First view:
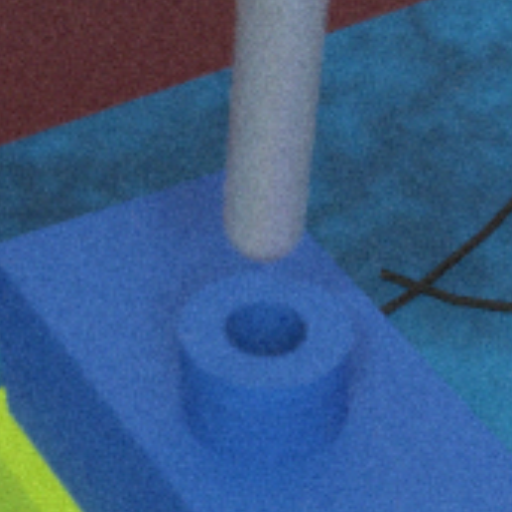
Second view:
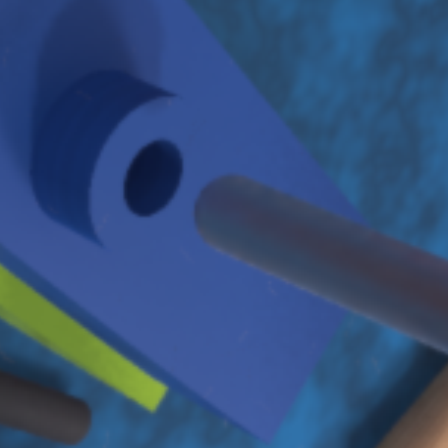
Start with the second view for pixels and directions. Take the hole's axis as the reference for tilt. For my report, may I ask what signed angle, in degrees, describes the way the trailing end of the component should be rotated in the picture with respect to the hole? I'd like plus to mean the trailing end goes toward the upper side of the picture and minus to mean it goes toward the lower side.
-2°

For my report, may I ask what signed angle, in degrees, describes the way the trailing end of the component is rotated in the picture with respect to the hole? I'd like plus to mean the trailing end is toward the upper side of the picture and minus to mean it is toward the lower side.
+2°

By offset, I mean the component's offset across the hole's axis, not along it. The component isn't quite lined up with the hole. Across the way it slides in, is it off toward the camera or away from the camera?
toward

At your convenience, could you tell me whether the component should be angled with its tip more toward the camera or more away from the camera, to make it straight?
Away

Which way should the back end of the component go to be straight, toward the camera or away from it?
Toward the camera, by 3°.
